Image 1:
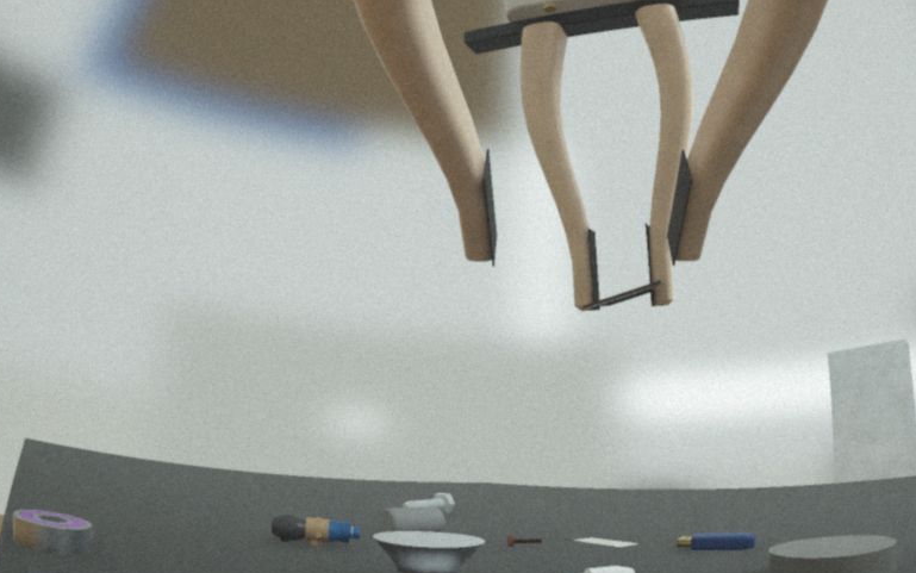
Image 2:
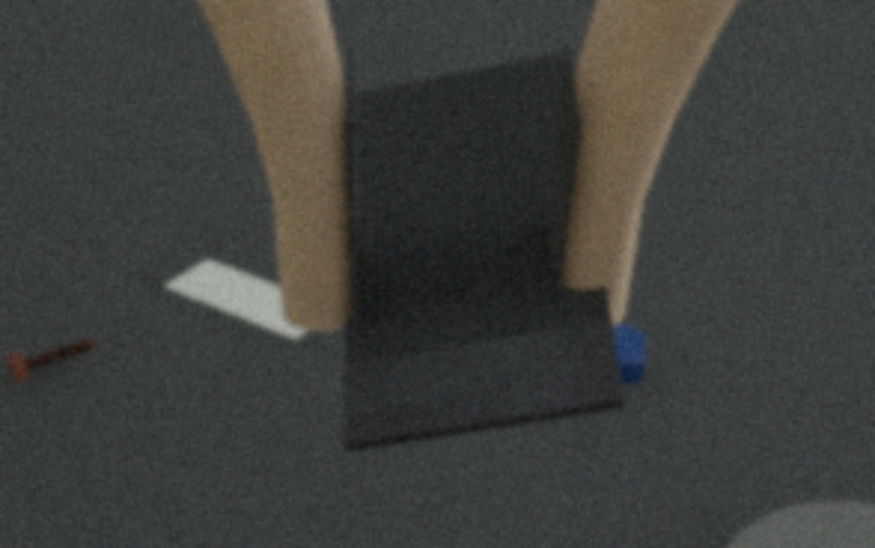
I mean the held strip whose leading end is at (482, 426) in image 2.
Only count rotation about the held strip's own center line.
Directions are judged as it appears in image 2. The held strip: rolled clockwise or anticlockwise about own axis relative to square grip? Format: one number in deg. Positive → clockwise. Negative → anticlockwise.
-14

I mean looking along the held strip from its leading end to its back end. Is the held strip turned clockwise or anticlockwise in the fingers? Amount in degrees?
anticlockwise, 14 deg

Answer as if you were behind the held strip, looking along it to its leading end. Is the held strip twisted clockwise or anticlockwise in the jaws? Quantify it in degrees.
clockwise, 14 deg

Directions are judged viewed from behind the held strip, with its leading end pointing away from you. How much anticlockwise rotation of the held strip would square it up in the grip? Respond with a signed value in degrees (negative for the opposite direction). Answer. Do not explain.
14
